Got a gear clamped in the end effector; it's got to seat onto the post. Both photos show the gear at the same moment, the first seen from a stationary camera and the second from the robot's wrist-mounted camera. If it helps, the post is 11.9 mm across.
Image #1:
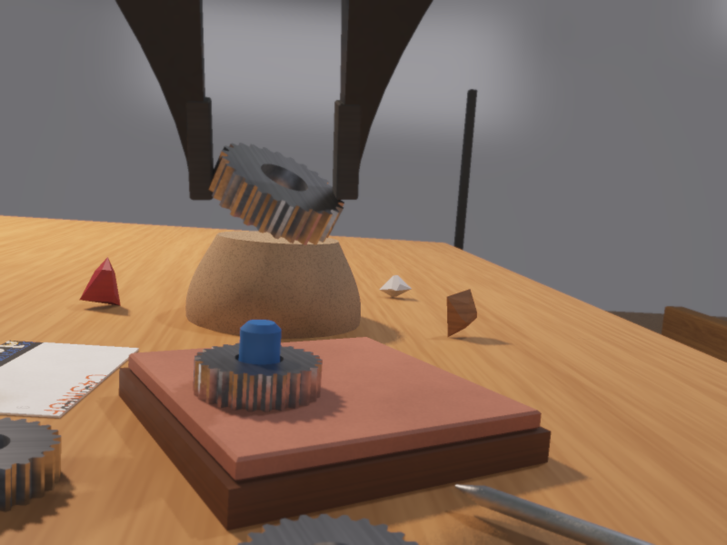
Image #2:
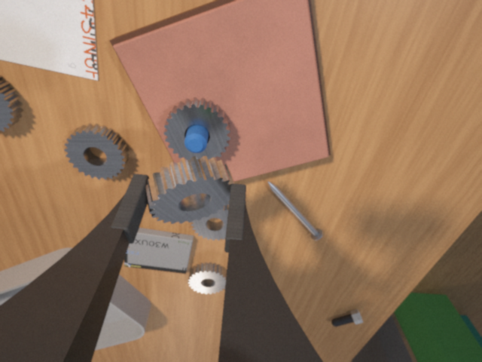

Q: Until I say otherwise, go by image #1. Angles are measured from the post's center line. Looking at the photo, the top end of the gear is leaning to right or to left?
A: right
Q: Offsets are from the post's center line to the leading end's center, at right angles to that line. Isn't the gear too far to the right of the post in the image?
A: Yes
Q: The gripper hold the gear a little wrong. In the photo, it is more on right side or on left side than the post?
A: Right side
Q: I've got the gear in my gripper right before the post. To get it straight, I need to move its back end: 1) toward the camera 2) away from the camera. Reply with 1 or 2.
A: 2
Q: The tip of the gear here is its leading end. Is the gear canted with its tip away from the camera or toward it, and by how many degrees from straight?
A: Tip away from the camera, 21°
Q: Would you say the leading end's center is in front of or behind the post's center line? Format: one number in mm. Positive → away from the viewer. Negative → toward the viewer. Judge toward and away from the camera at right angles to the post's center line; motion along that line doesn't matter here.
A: 0.1
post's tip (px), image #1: (261, 322)
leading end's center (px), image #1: (270, 207)
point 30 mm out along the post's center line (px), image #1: (266, 218)
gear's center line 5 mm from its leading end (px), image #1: (277, 192)
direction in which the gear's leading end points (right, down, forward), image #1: [-0.45, 0.80, 0.40]
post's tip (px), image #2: (195, 145)
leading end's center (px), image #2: (189, 183)
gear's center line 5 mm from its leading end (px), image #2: (192, 192)
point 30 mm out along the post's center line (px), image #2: (188, 178)
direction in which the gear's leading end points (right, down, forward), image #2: [-0.32, -0.82, 0.47]
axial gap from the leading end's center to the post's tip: 33.3 mm
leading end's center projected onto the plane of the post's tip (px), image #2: (196, 145)
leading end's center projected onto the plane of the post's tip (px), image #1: (264, 322)
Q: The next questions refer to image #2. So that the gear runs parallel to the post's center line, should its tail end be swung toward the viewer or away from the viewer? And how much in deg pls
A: 18° toward
